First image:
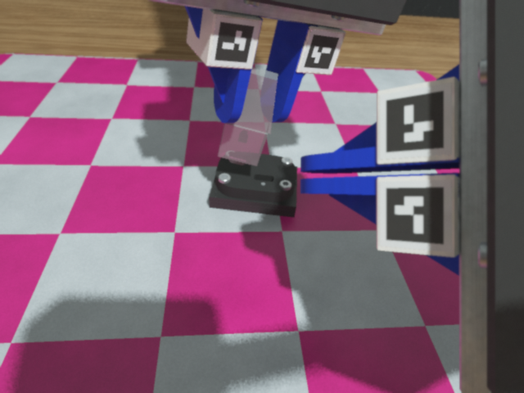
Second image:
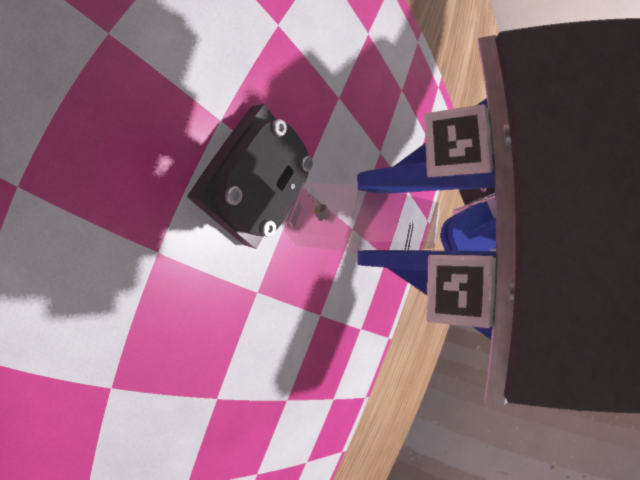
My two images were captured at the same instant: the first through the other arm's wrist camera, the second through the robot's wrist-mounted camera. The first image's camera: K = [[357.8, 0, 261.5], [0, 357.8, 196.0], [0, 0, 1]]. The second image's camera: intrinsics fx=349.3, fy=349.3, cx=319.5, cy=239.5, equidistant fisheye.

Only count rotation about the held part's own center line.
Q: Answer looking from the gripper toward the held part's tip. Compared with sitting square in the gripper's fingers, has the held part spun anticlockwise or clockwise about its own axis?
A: Clockwise
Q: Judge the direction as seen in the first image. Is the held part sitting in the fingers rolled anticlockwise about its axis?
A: No
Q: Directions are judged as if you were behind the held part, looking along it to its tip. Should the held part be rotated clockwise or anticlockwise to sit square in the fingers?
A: Anticlockwise
